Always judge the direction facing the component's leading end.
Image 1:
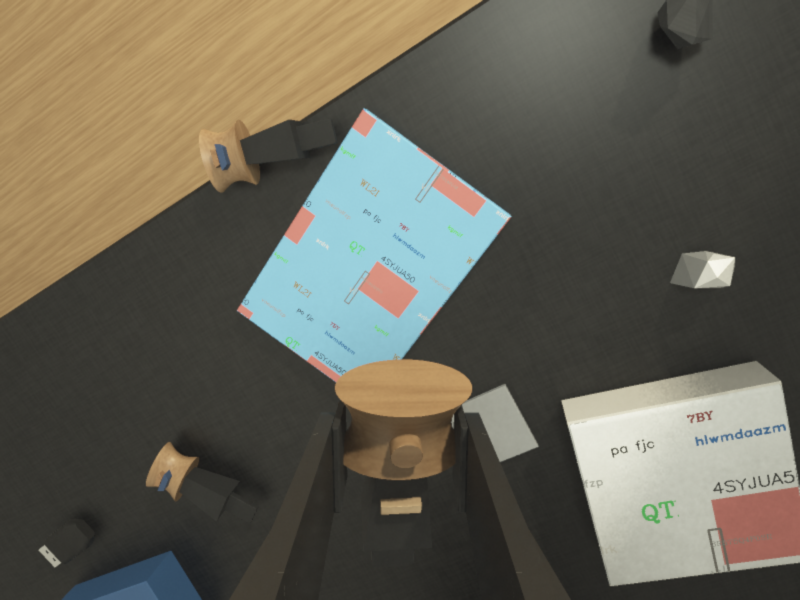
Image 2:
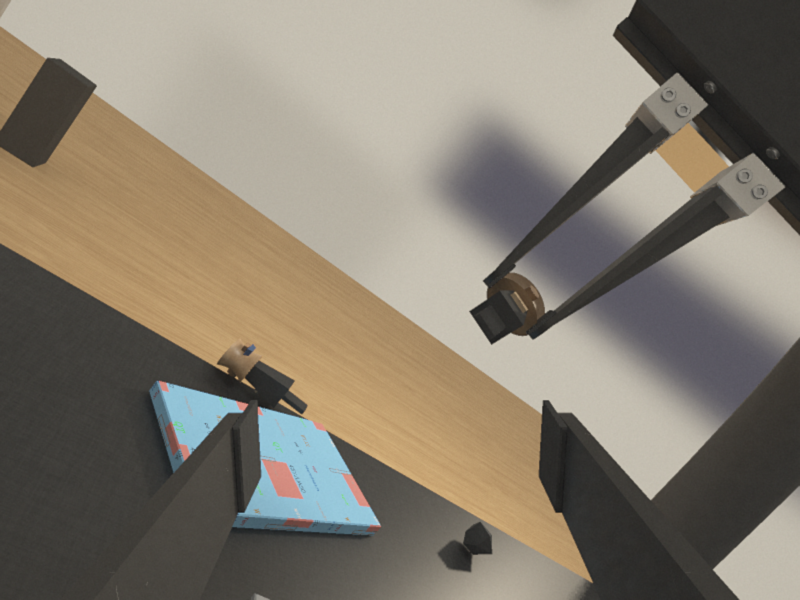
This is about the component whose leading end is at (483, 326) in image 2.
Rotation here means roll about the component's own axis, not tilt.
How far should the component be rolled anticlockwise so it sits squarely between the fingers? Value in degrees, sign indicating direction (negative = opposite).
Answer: 6
